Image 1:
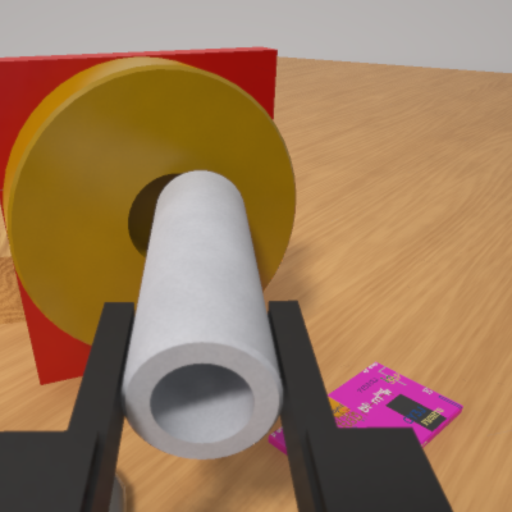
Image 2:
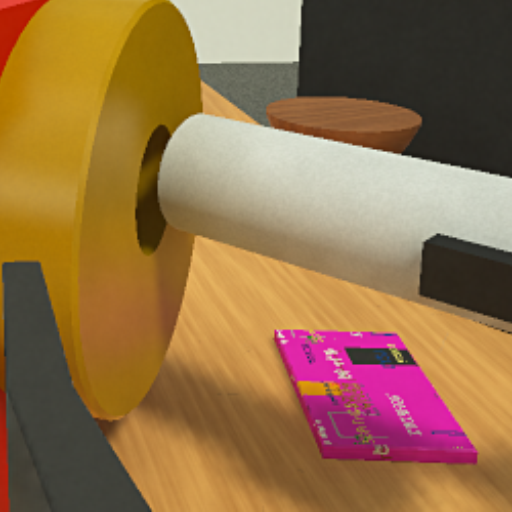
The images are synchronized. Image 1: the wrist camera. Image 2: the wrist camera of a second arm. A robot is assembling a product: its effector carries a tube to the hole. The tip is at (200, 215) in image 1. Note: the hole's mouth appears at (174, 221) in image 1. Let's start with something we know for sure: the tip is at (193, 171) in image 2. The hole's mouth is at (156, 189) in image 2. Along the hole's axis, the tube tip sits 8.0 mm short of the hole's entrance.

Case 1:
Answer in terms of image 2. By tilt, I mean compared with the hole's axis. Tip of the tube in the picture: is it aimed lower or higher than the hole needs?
higher
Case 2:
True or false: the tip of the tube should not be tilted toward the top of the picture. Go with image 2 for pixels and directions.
True
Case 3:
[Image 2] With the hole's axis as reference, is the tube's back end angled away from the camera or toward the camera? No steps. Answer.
toward
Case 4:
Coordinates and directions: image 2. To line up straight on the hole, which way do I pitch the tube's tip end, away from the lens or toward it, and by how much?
Toward the lens, 19°
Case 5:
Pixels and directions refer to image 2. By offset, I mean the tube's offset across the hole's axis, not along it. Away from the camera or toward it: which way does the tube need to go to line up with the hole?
toward
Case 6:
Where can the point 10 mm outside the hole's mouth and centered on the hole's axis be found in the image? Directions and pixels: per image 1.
(183, 230)
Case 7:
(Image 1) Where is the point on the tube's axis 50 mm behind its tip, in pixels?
(201, 283)
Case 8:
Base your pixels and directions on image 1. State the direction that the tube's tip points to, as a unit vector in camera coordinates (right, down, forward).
[-0.01, -0.55, 0.84]
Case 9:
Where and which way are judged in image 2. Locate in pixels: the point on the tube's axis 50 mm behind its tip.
(375, 218)
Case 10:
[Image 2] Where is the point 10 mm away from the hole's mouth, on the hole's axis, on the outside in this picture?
(193, 194)
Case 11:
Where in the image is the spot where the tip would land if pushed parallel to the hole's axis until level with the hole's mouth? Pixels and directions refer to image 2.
(164, 168)
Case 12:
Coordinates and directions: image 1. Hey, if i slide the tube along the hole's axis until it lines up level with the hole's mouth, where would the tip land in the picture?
(192, 208)
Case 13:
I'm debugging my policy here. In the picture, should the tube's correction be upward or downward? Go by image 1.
Downward
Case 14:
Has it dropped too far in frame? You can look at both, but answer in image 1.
No
